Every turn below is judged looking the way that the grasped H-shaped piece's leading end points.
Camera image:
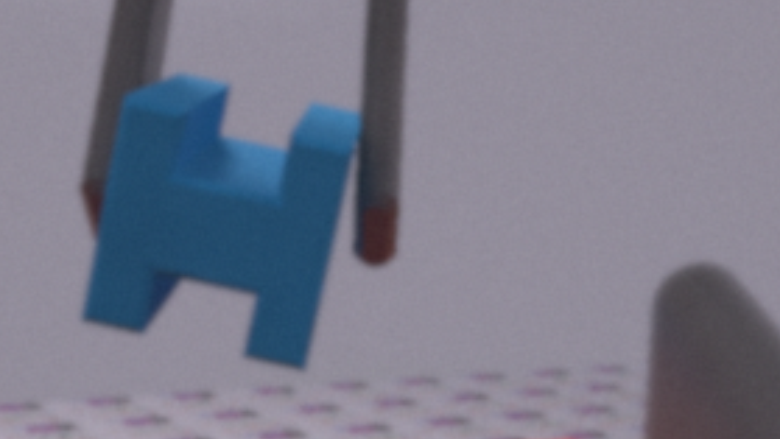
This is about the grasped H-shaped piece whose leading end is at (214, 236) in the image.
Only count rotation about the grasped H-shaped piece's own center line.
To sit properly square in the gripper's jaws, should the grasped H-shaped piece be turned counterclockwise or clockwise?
Clockwise

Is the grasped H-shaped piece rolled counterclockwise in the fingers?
Yes
